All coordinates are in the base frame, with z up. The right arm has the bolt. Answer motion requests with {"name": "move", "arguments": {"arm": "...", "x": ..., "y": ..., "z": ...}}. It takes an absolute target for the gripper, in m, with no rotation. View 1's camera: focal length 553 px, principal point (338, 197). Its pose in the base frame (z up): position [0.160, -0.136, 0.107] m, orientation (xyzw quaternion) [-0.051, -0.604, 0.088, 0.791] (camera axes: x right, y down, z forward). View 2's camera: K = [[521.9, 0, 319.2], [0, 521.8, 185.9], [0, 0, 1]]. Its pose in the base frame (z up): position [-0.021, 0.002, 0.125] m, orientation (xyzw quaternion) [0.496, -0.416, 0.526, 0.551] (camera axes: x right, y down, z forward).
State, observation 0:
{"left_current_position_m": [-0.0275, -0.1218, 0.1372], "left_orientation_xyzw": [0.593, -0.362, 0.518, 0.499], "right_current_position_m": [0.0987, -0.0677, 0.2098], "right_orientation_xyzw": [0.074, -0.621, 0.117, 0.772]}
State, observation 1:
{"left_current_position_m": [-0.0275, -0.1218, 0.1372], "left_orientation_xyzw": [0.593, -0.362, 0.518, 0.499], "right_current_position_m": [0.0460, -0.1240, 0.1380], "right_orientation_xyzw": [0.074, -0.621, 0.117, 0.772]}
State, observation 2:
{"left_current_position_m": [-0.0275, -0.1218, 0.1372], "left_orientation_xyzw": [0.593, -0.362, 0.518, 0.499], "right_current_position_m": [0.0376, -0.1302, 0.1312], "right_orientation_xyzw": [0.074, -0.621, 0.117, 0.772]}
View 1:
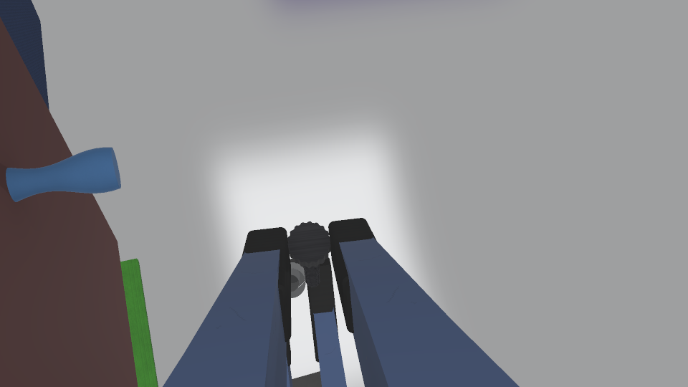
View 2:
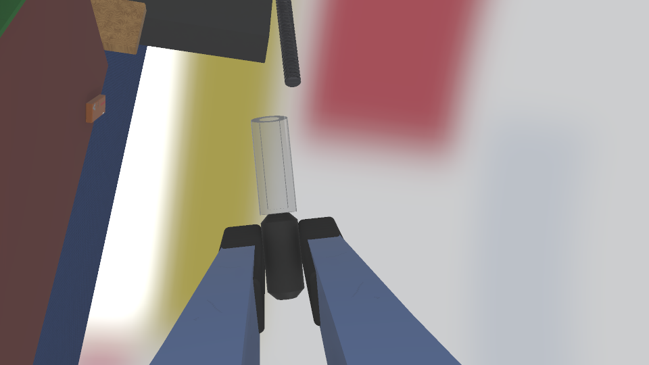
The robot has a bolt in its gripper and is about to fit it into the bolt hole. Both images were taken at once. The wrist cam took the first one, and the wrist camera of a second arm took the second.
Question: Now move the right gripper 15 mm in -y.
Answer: {"name": "move", "arguments": {"arm": "right", "x": 0.0376, "y": -0.1452, "z": 0.1312}}

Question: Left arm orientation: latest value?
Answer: [0.593, -0.362, 0.518, 0.499]

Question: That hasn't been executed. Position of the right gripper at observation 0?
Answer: [0.0987, -0.0677, 0.2098]

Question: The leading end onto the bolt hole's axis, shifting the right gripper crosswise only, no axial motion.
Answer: {"name": "move", "arguments": {"arm": "right", "x": 0.0363, "y": -0.1299, "z": 0.1249}}
